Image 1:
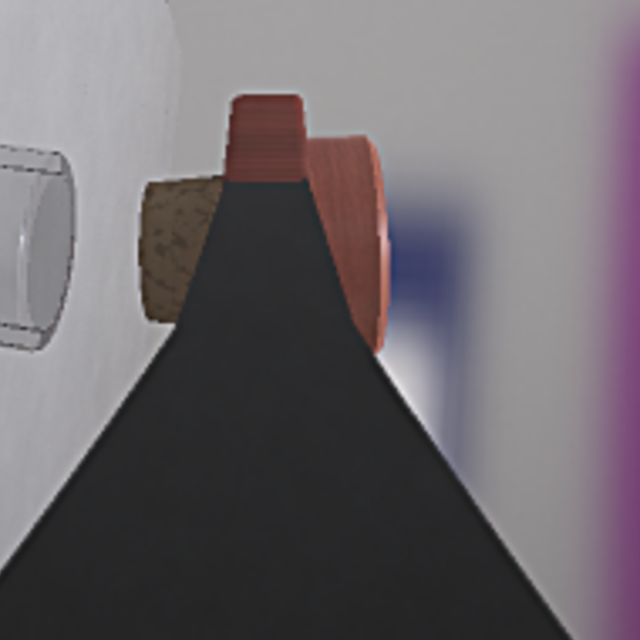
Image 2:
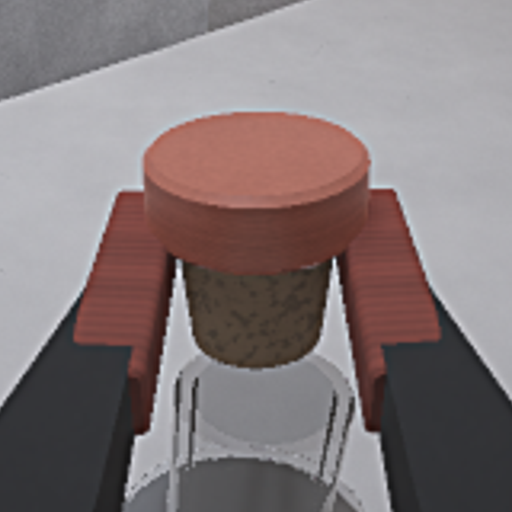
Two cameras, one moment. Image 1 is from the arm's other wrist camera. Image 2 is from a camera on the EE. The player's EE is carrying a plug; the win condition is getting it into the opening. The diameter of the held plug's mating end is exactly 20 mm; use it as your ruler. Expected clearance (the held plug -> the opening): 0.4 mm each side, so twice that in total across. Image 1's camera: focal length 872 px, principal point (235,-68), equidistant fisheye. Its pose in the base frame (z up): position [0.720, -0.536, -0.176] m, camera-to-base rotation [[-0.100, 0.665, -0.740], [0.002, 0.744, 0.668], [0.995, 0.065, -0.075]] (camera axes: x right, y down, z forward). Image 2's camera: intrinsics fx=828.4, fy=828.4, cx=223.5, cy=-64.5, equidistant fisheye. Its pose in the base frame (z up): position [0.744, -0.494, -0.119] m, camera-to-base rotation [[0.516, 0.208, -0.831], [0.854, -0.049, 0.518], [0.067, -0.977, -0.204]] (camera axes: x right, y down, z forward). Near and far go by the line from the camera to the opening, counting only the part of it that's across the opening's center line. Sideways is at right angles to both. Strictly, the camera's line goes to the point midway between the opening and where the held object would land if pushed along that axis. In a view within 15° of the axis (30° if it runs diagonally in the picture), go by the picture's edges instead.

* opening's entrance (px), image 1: (51,252)
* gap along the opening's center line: 12.7 mm
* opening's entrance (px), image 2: (265,394)
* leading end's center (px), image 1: (149,252)
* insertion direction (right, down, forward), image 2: [-0.07, 0.98, 0.20]
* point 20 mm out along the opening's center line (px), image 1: (208,271)
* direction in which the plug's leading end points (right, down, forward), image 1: [-1.00, 0.03, 0.04]

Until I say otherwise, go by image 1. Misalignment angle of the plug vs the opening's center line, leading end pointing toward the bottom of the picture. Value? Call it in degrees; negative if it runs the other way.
6

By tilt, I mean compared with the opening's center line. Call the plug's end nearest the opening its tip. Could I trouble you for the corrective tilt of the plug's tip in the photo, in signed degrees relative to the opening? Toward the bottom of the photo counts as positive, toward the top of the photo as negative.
-6°
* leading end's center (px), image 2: (257,330)
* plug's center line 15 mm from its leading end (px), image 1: (272,251)

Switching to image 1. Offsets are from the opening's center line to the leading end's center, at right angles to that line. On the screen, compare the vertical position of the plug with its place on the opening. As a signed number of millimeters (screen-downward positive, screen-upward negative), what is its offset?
-1.6 mm

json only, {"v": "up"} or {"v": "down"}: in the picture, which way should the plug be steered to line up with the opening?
{"v": "down"}

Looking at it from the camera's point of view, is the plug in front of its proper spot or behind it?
front

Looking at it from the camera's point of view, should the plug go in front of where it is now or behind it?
behind
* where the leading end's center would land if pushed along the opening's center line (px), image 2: (249,396)
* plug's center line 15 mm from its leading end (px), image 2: (256,236)
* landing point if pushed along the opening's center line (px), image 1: (49,239)
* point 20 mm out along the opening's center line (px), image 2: (279,286)

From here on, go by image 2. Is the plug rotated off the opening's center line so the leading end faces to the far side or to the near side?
near side
